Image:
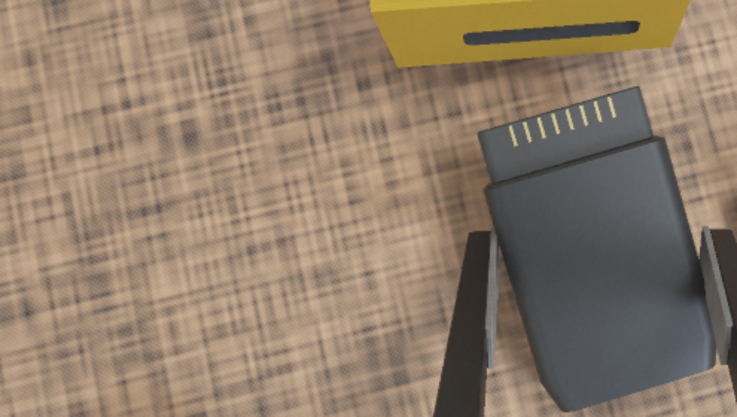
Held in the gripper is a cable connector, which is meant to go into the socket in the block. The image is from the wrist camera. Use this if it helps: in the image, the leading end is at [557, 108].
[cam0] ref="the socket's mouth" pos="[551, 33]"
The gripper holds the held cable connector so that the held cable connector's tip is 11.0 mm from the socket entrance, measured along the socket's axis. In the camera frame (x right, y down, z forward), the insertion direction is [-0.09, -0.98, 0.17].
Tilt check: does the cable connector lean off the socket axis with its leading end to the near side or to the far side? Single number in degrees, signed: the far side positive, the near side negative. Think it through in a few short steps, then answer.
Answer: If it were straight, the cable connector would be seen about 76° from end-on
It's seen about 91° from end-on
Its rear end leans 91 - 76 = 15° to the far side, so its leading end points to the near side
Final answer: -15
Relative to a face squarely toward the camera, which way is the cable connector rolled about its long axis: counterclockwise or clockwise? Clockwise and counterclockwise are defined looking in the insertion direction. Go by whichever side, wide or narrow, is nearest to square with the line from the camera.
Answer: clockwise
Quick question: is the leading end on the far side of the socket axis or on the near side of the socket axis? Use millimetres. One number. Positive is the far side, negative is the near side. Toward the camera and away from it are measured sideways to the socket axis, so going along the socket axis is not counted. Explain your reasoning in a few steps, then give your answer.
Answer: Leading end at [557, 108], socket at [551, 33]
Gap along the axis ≈ 11.0 mm
Pushed straight in, it lands at [552, 48]
Its miss has a component of 14.8 px to the far side
Scale that way ≈ 1.85 px/mm
Offset = 14.8 / 1.85 = 8.0 mm
Final answer: 8.0
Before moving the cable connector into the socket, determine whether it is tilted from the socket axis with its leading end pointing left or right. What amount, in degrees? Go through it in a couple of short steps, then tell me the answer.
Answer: Leading end at [557, 108]
50 mm back along its center line: [635, 380]
If it were straight, that would be at [583, 404]
The difference has a component of 56.5 px right
At about 5.85 px/mm, that's 56.5 / 5.85 = 9.7 mm
Its rear end leans asin(9.7 / 50) = 11° that way, so its leading end points left
Final answer: 11° left
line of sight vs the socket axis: 71°
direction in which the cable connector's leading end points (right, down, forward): [-0.28, -0.96, -0.10]
